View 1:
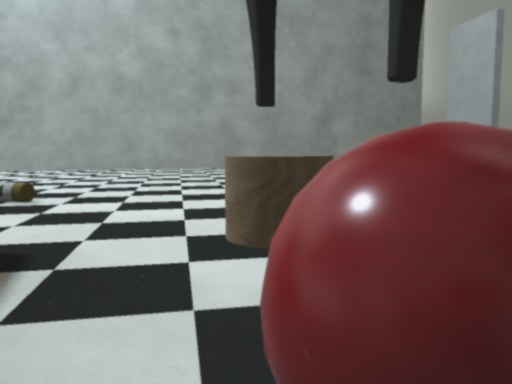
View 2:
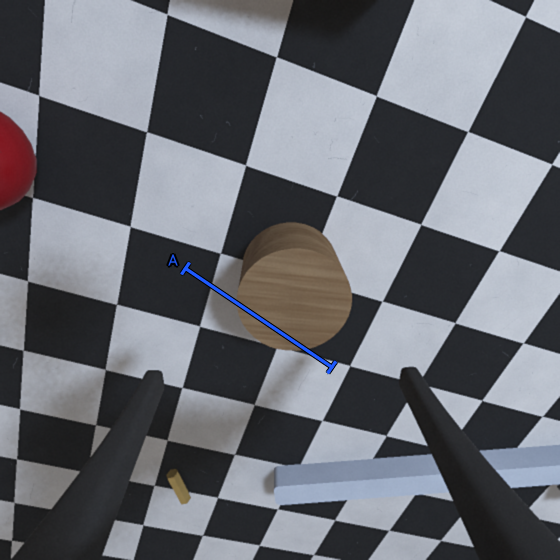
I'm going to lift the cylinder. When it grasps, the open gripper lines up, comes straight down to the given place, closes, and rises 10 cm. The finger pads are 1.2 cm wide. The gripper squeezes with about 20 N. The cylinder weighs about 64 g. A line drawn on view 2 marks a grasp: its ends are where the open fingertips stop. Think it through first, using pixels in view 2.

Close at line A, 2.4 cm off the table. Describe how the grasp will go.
Open fingertips: (185, 268) and (331, 367)
Way in: clear.
The fingers overlap it by 1.9 cm from their tips.
They meet a corner or a slope.
That's too steep for friction to hold.
Answer: It slips out as the fingers close.
